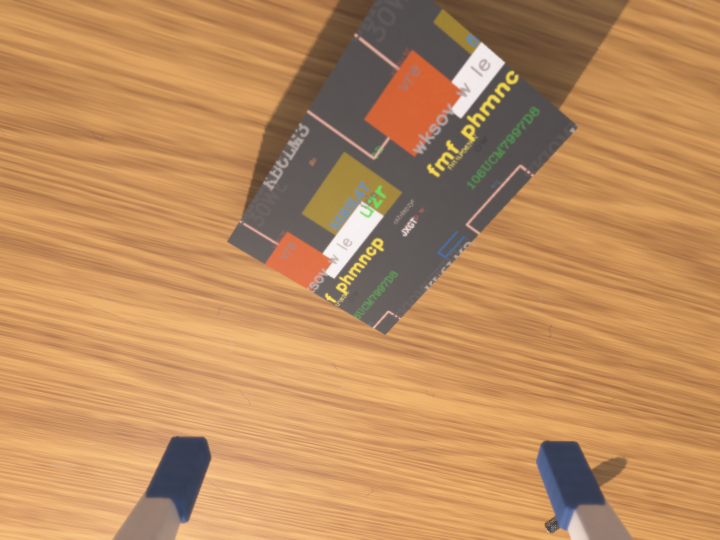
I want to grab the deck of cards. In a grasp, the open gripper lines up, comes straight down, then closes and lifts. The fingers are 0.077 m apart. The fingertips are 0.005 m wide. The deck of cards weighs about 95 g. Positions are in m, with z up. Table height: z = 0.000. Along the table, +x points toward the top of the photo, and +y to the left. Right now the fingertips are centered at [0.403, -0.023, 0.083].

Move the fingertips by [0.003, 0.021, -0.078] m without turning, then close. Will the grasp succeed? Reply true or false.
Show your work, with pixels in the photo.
Open fingertips: [218, 271] and [417, 272]
Their height above the table: 0.005 m
Way in: a finger hits the deck of cards at [423, 282].
Answer: false

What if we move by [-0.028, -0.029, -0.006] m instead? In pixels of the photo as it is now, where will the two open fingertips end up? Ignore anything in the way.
[338, 496] and [618, 501]

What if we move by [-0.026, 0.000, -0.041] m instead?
[259, 398] and [484, 400]

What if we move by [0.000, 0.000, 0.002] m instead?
[207, 452] and [539, 456]
